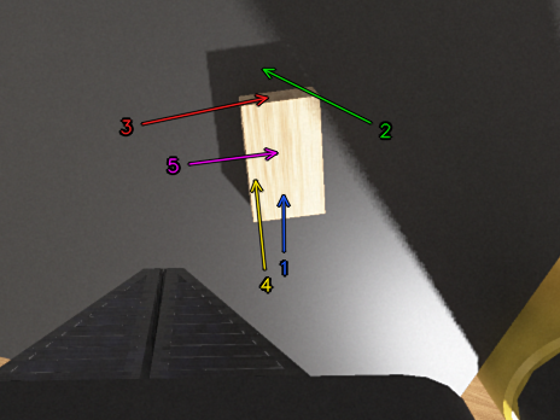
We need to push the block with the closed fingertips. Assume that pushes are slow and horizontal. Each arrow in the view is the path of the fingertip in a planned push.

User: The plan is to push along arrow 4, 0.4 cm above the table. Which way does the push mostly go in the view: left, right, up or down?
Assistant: up

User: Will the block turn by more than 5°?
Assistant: Yes
